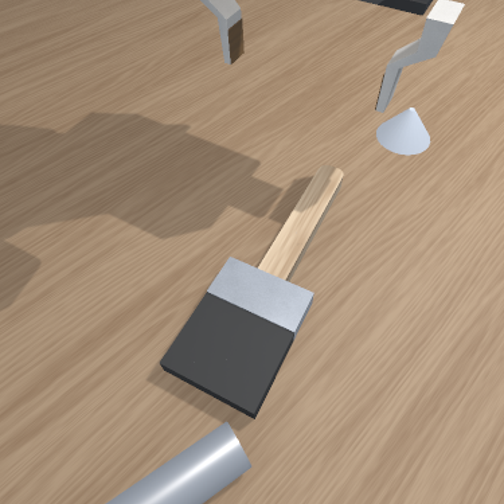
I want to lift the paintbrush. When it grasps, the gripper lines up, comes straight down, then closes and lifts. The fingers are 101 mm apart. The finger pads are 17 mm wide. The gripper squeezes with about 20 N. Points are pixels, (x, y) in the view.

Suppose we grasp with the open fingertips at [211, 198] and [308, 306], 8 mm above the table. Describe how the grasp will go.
A finger hits the paintbrush on the way in.
